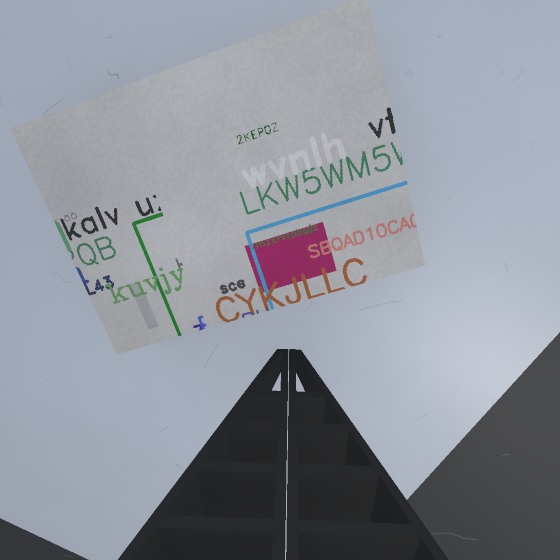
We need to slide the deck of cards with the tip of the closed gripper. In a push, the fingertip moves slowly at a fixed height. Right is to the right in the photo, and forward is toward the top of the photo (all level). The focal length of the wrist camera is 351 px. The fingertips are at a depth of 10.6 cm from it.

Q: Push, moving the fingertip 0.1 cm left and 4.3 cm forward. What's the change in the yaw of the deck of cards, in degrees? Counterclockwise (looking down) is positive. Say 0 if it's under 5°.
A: 14
